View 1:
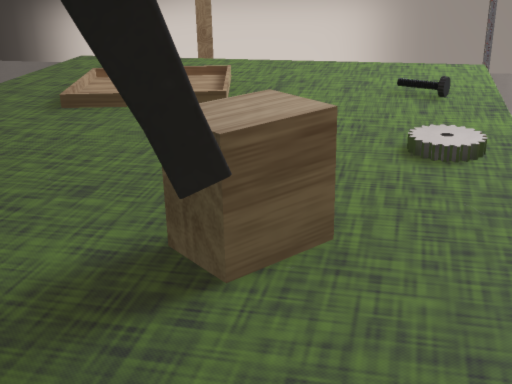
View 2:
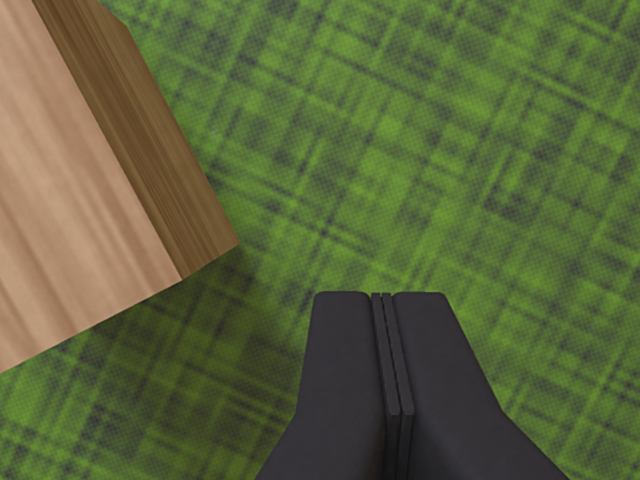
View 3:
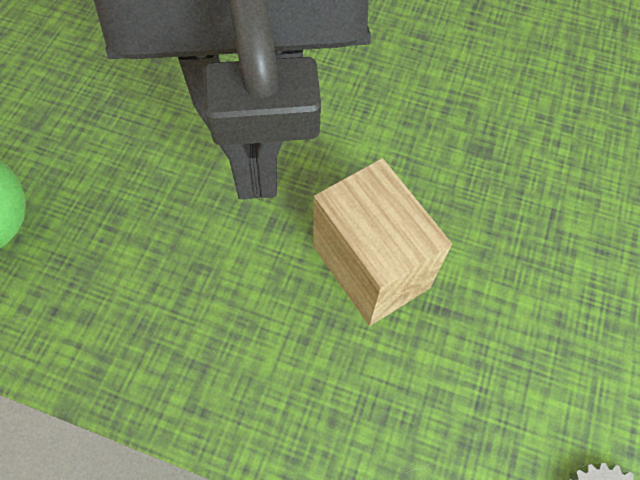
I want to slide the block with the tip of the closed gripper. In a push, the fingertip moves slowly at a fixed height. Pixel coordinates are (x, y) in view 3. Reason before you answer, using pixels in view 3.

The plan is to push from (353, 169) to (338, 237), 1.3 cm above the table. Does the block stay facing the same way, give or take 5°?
Center of mass: (375, 245)
Looking along the push, its line passes 2.5 cm right of the center of mass.
Pushing on the right turns it counterclockwise.
Answer: No
